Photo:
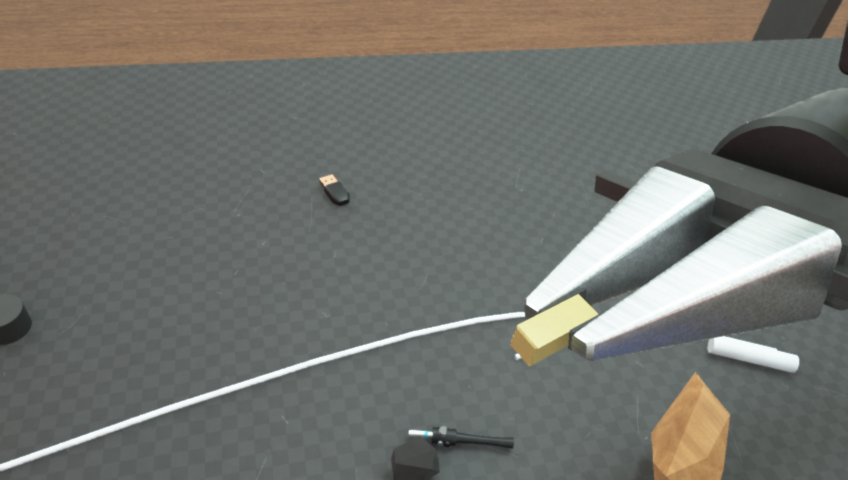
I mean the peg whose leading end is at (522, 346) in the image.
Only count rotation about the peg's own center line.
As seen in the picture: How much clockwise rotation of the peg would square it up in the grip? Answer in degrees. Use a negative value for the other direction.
-19
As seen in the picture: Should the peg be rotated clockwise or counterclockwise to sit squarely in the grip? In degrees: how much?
19 degrees counterclockwise
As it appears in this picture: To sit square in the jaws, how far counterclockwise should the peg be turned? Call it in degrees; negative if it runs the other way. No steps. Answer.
19
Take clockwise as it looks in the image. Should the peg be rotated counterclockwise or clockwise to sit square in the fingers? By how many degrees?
19 degrees counterclockwise
